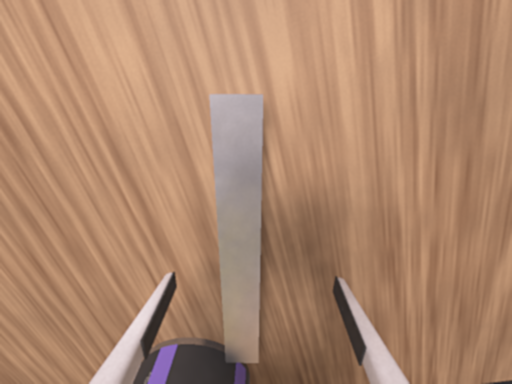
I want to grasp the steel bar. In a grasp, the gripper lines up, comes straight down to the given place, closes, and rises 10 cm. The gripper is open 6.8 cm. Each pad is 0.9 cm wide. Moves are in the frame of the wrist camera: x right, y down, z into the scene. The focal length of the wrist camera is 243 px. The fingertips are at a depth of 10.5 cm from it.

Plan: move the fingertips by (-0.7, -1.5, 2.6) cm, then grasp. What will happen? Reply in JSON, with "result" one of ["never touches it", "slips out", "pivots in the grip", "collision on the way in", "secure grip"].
{"result": "secure grip"}
